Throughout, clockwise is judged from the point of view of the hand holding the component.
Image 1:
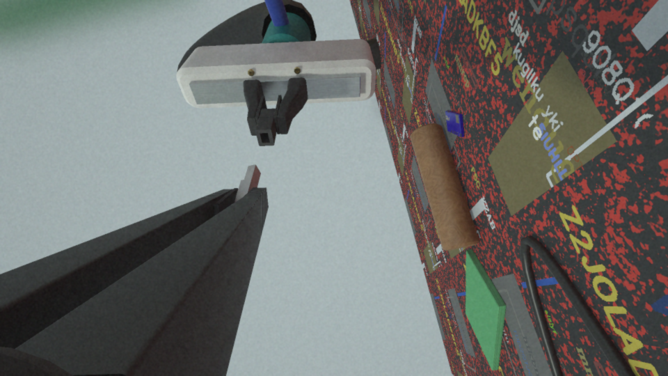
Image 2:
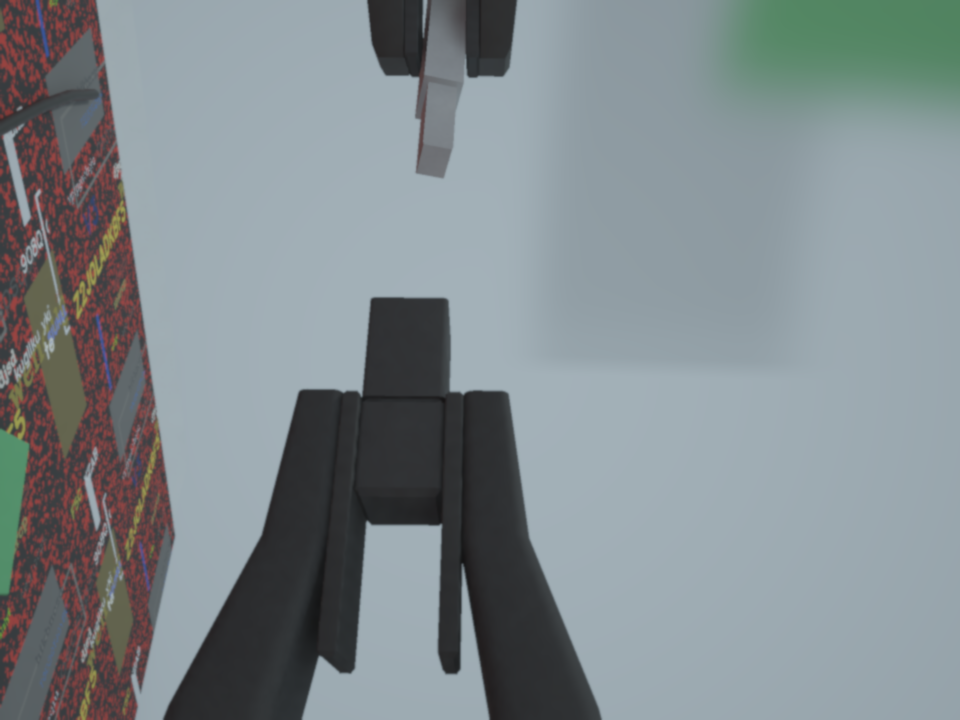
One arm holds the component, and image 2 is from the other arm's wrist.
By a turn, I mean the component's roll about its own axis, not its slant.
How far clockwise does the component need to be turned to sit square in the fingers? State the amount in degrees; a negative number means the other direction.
13
